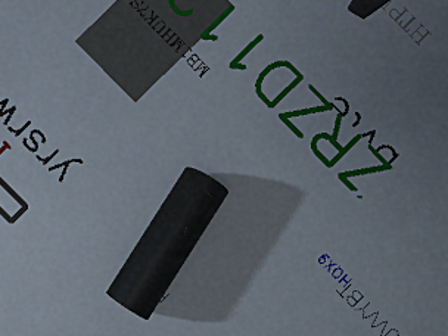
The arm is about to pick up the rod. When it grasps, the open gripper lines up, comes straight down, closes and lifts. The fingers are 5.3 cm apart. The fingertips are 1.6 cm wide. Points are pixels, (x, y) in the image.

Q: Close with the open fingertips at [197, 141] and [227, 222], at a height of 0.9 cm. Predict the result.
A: It slips out as the fingers close.
